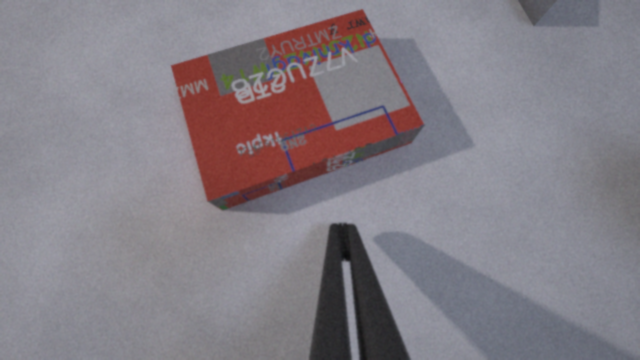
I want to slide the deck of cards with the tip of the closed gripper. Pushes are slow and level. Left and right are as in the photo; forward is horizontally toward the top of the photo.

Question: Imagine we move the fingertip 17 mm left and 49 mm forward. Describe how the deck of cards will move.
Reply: It slides along with almost no turn.

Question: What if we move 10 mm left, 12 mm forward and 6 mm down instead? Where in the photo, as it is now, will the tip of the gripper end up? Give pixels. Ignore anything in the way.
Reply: (318, 202)

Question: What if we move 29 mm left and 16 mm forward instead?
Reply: (274, 190)

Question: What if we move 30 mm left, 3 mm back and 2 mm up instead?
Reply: (268, 234)
